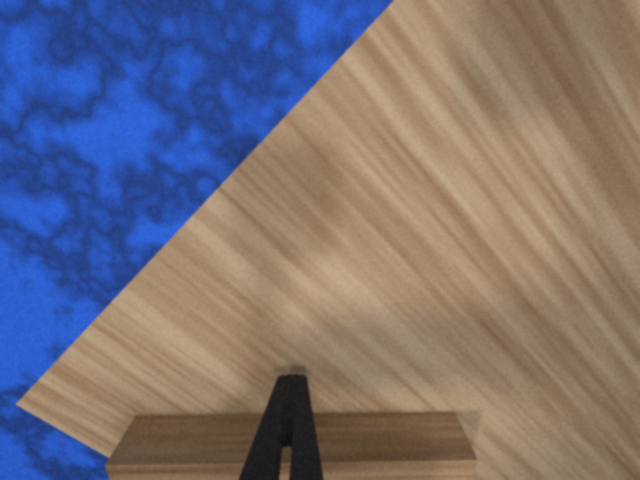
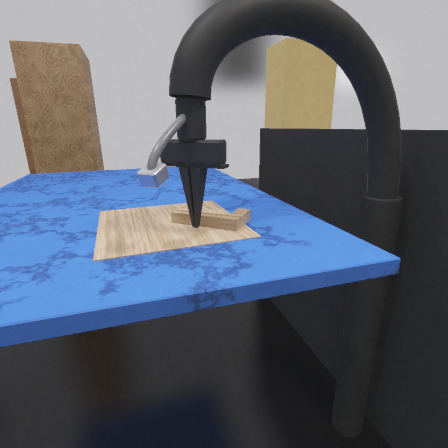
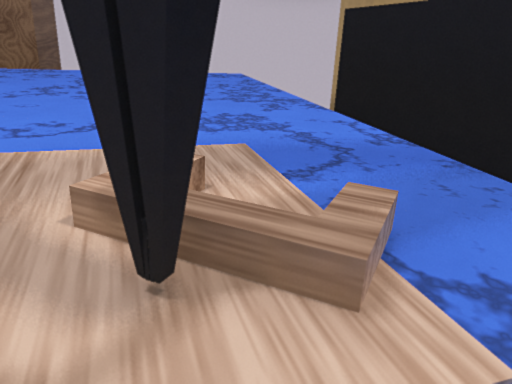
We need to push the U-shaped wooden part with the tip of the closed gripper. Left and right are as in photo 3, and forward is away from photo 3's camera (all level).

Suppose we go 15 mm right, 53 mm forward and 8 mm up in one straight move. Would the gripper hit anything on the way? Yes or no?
Yes
